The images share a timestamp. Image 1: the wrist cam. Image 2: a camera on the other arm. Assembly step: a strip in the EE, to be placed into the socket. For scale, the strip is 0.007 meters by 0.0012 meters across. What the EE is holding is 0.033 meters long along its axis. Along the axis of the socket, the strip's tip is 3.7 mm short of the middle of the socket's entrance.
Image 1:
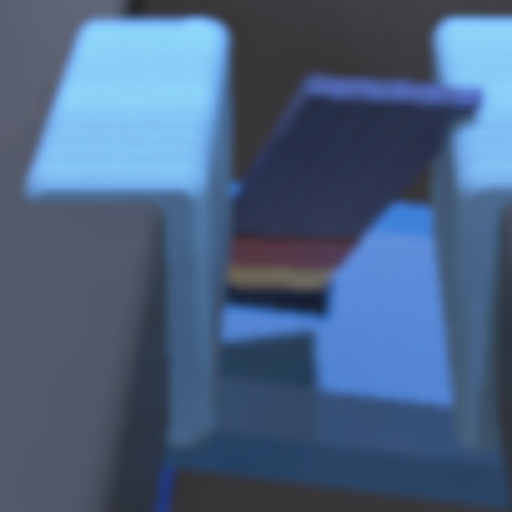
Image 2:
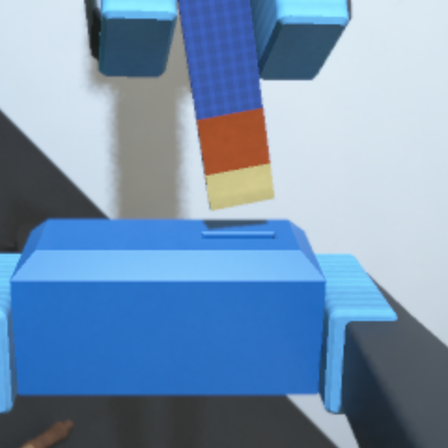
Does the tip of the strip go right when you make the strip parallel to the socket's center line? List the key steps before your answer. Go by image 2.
Tip at [242, 203]
20 mm back along its center line: [215, 15]
If it were straight, that would be at [248, 13]
The difference has a component of 32.7 px left
At about 10.11 px/mm, that's 32.7 / 10.11 = 3.2 mm
Its tail end leans asin(3.2 / 20) = 9° that way, so its tip points right
So: no
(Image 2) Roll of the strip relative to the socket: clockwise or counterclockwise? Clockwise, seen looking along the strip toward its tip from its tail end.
counterclockwise
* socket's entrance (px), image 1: [259, 292]
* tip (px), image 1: [255, 274]
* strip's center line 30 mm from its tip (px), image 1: [381, 110]
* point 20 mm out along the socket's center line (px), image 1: [263, 186]
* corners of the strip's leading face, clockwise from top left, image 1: [190, 260], [321, 266], [321, 288], [189, 282]
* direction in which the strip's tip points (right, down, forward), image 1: [-0.18, 0.41, 0.89]
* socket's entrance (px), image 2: [239, 235]
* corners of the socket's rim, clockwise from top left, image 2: [204, 232], [272, 232], [274, 238], [204, 238]
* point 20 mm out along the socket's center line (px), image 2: [245, 51]
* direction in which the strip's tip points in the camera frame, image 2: [0.16, 0.93, 0.33]
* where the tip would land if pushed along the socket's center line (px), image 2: [240, 235]
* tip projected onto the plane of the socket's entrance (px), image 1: [255, 291]
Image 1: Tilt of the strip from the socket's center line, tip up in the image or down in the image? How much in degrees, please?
up, 2°
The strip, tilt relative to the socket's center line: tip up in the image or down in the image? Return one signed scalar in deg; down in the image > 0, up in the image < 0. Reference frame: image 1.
-2
